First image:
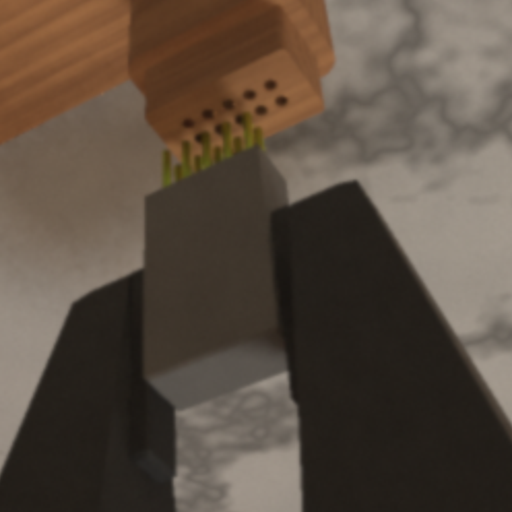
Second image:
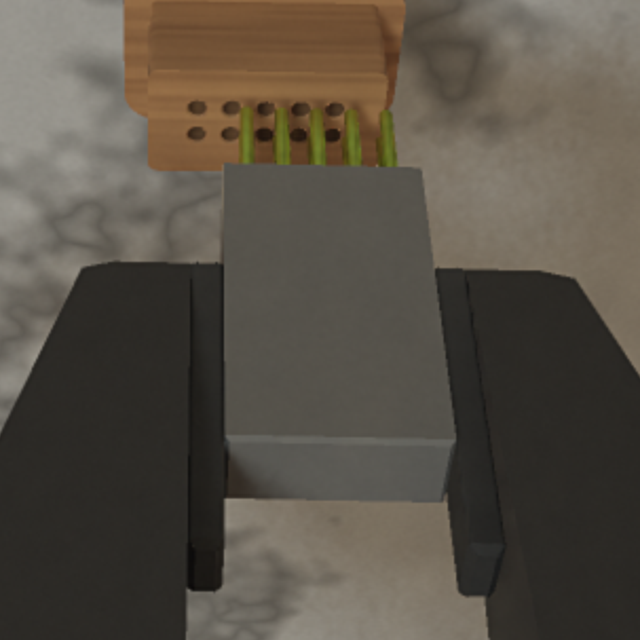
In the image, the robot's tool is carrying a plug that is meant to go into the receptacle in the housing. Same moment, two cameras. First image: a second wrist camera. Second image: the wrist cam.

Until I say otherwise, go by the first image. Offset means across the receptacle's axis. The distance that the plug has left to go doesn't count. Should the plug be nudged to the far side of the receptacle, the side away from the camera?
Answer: No

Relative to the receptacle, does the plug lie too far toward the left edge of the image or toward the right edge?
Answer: It lies too far toward the left edge.

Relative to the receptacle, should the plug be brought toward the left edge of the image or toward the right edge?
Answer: It should be brought toward the right edge.

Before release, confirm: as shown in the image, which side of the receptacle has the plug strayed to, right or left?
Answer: Left
